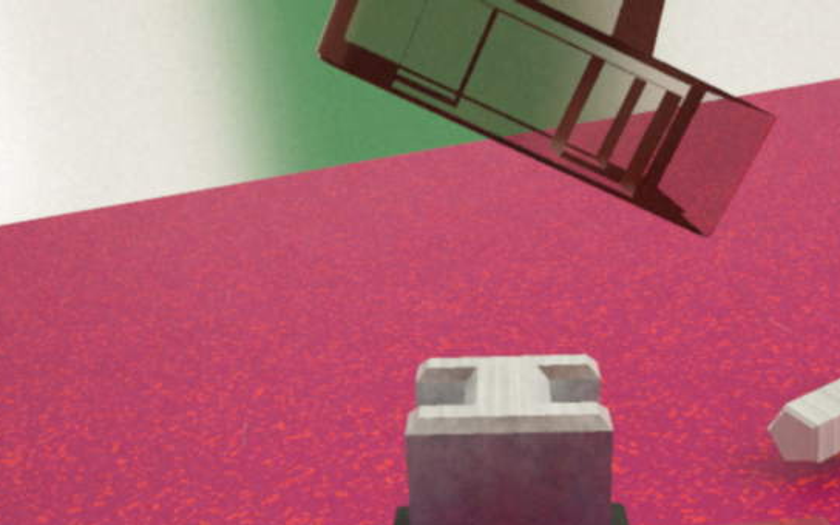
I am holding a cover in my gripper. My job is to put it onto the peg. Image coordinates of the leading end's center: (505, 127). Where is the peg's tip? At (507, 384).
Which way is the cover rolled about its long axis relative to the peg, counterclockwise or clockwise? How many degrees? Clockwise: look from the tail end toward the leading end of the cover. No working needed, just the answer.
Counterclockwise, 3 deg
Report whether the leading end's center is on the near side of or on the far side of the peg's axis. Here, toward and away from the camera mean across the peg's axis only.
Near side
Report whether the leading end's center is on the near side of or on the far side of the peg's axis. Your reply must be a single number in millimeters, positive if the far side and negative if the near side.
-8.0
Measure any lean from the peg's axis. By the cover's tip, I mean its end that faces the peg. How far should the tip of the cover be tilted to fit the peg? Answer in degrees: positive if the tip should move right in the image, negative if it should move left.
+27°
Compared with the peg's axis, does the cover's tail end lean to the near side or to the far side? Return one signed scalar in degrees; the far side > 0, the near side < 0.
+3
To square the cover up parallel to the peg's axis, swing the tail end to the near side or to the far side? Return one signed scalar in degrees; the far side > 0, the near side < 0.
-3
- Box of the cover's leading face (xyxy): [311, 38, 717, 244]
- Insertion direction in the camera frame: [0.05, 0.91, 0.41]
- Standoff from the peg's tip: 24.6 mm
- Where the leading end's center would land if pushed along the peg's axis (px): (509, 415)
